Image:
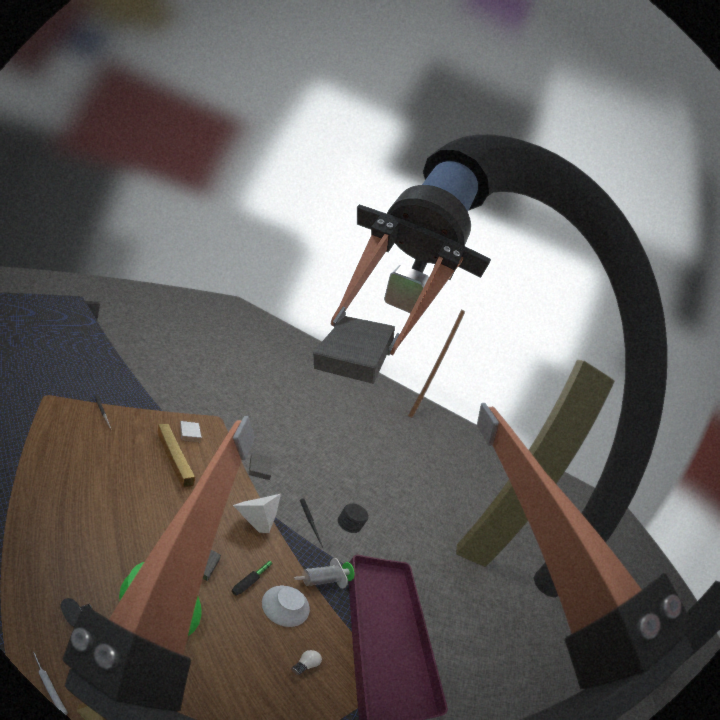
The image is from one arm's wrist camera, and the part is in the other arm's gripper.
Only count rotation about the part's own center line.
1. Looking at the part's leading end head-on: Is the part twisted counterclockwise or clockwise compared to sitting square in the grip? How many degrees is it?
13° counterclockwise

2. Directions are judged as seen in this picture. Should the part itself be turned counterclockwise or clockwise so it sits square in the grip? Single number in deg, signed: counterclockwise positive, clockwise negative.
-13

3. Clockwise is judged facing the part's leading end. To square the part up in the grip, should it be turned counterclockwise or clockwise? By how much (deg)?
13° clockwise
